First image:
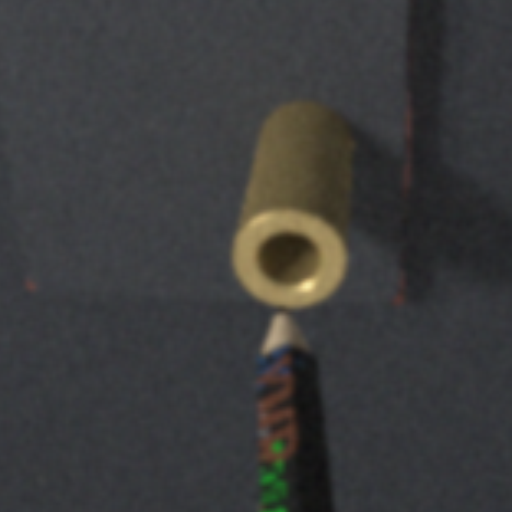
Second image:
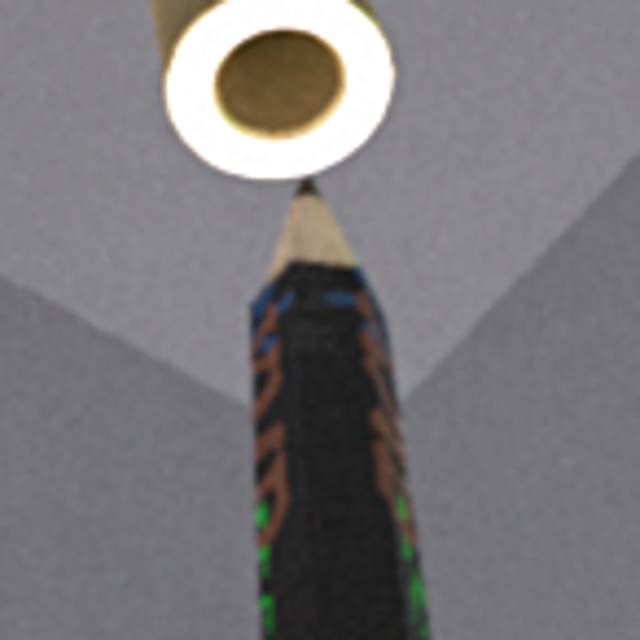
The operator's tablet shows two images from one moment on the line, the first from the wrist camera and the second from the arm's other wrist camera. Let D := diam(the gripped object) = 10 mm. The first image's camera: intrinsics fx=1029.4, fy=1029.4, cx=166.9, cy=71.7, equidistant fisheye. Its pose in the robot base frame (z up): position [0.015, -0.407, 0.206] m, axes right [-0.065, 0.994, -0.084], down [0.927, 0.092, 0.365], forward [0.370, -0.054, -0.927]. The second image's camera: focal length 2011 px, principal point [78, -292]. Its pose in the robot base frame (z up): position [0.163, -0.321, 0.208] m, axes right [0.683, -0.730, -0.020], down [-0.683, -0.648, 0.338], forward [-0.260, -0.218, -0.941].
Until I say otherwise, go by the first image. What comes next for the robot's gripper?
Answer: Tilt the gripped object's back end 7° to the left and 2° away from the viewer, pivoting on its leading end. Then slide it straight in.
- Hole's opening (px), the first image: [289, 261]
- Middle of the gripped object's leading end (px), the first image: [282, 307]
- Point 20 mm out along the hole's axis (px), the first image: [279, 329]
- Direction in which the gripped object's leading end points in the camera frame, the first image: [0.06, -0.34, 0.94]
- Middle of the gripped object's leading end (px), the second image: [306, 181]
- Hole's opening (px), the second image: [279, 85]
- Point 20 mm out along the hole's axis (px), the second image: [319, 230]
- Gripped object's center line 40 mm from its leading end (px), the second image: [338, 547]
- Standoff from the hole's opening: 14 mm
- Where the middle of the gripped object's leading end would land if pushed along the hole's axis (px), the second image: [280, 84]
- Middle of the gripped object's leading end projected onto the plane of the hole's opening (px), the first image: [289, 261]
